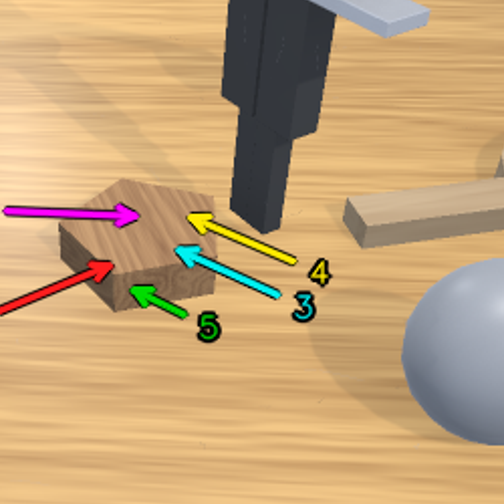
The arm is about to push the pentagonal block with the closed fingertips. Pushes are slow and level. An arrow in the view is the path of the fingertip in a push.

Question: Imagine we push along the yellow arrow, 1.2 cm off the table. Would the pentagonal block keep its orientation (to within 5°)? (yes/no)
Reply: no
